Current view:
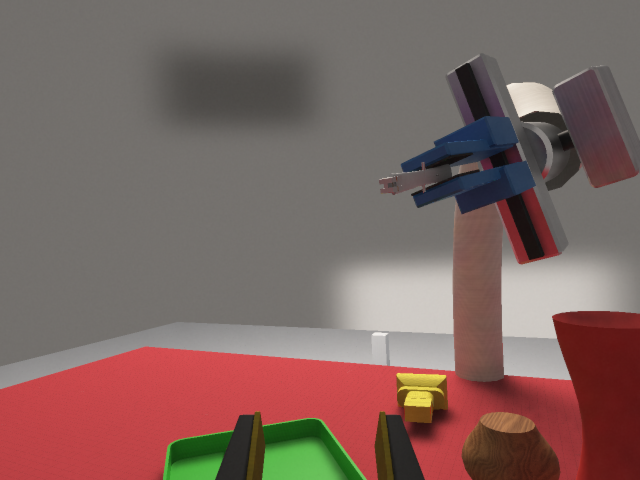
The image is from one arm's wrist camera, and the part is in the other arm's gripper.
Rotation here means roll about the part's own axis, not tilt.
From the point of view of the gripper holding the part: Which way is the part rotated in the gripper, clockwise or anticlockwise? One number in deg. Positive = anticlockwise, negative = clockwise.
+15
